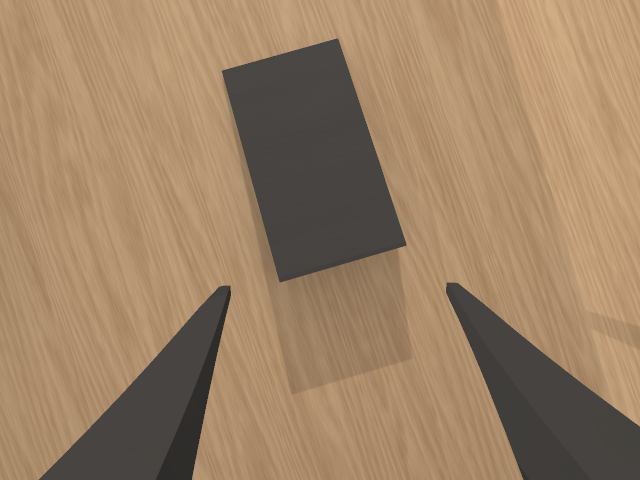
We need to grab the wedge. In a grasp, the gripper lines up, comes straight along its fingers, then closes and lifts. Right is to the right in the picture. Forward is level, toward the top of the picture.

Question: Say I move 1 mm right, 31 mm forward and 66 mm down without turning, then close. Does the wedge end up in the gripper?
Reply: Yes
